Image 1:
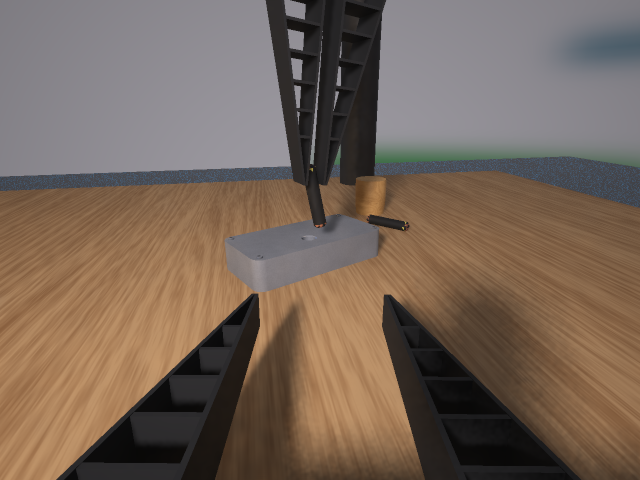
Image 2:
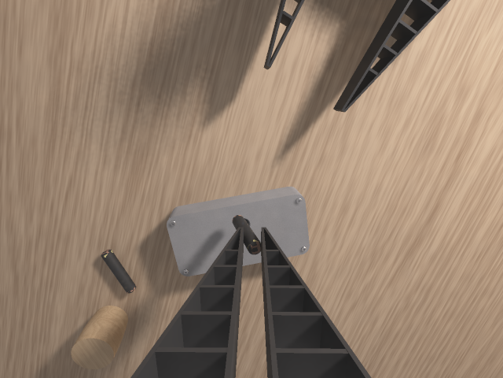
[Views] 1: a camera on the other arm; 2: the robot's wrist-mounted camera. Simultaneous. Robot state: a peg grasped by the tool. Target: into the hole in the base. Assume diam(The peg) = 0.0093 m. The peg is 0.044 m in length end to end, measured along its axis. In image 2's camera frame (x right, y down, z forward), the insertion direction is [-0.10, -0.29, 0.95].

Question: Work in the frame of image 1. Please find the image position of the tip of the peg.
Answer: (320, 225)

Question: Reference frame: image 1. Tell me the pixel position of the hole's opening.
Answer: (308, 237)

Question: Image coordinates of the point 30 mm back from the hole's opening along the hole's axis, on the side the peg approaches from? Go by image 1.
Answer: (308, 198)

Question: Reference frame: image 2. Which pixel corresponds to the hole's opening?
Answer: (243, 224)

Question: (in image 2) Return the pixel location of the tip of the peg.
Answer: (237, 219)

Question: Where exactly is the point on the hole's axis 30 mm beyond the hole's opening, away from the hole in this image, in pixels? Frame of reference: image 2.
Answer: (246, 242)

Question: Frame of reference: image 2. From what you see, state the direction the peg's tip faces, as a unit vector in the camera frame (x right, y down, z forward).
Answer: [-0.30, -0.29, 0.91]

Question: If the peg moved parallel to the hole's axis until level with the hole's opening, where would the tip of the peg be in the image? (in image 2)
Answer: (236, 214)

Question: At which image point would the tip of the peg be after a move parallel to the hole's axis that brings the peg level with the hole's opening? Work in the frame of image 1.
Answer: (320, 240)

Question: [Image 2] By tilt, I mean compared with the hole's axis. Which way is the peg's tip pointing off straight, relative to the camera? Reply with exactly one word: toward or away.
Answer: toward

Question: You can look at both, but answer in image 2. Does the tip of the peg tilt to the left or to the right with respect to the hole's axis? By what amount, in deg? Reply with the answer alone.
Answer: left, 11.2 degrees

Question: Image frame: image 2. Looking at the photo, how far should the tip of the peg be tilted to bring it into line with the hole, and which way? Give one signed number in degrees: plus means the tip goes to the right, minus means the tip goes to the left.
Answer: 11.2°

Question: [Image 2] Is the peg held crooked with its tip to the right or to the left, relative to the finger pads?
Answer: left

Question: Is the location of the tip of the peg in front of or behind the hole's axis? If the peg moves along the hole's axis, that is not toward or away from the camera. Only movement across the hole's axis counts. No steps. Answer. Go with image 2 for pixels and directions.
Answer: in front

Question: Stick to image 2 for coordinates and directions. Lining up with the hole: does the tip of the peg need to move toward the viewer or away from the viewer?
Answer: away

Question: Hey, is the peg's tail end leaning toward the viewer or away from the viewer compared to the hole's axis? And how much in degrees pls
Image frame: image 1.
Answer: toward, 4.5 degrees

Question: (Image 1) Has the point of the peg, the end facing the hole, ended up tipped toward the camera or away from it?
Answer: Away from it
